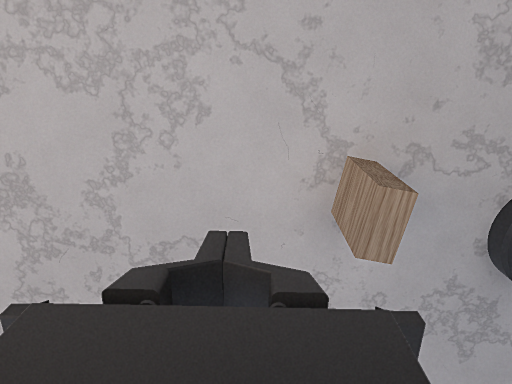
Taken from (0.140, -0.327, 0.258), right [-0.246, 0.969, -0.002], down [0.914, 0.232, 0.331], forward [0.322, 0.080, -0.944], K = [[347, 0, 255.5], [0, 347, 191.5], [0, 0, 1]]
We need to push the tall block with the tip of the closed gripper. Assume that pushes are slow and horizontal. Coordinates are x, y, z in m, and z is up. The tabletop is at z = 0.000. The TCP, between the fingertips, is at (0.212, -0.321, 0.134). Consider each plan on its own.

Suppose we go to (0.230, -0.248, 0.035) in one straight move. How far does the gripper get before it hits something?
About 0.106 m

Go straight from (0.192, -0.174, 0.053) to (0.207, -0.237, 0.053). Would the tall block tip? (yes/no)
yes

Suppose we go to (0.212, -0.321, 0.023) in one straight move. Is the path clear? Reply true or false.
true

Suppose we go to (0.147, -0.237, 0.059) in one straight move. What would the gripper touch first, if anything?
Nothing
